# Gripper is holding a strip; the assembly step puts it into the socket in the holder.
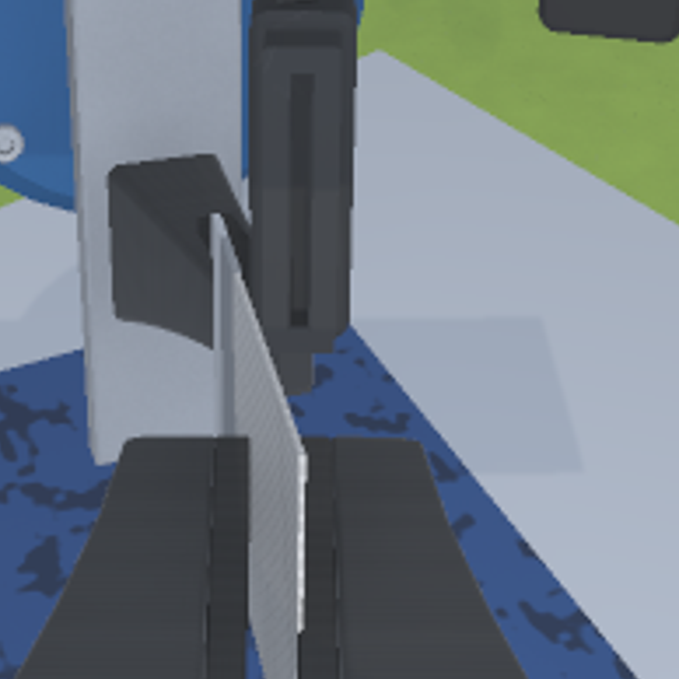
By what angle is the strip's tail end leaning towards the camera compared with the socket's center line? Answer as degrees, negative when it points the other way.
1

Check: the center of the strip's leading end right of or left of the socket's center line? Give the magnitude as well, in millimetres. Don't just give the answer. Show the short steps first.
Leading end at (217, 359), socket at (300, 207)
Gap along the axis ≈ 28.3 mm
Pushed straight in, it lands at (236, 206)
Its miss has a component of 64.1 px left
Scale that way ≈ 10.66 px/mm
Offset = 64.1 / 10.66 = 6.0 mm
=> 6.0 mm left
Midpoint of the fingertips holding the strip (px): (272, 454)
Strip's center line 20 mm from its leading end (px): (262, 507)
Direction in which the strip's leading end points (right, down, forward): [-0.16, -0.43, 0.89]
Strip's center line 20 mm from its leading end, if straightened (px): (199, 513)
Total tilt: 12°
